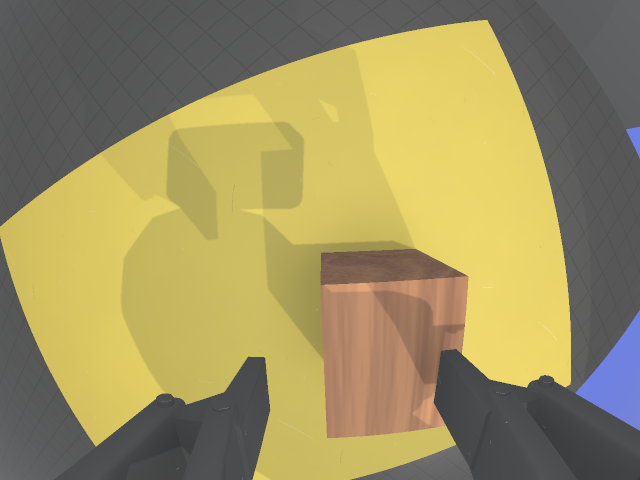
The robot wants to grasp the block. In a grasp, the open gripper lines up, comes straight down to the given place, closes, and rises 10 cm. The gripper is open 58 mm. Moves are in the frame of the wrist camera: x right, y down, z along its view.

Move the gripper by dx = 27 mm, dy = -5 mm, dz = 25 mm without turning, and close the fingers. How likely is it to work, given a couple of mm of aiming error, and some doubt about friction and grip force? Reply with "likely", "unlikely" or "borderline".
unlikely

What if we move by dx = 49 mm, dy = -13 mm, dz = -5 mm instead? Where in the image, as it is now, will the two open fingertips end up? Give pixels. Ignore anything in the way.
(419, 350) and (558, 331)

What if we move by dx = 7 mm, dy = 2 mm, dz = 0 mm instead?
(288, 391) and (454, 381)
